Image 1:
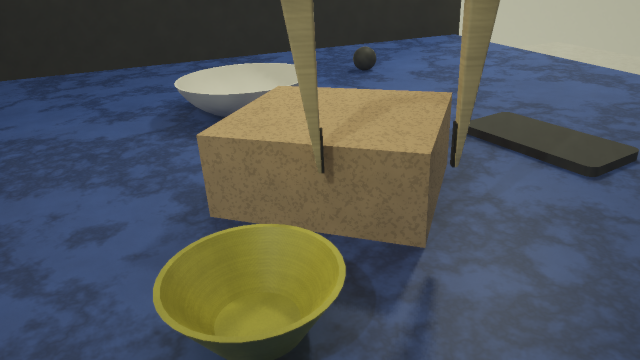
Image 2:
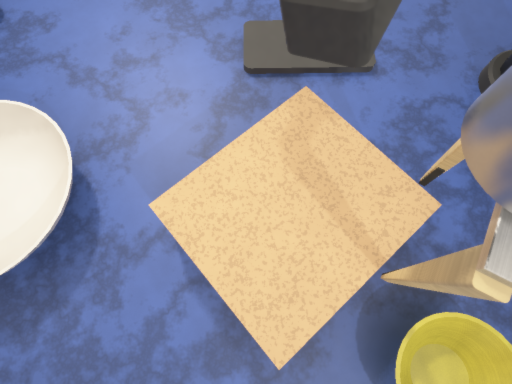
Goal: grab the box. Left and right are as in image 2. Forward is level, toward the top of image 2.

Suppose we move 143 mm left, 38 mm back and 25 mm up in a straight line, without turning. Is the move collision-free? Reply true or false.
false
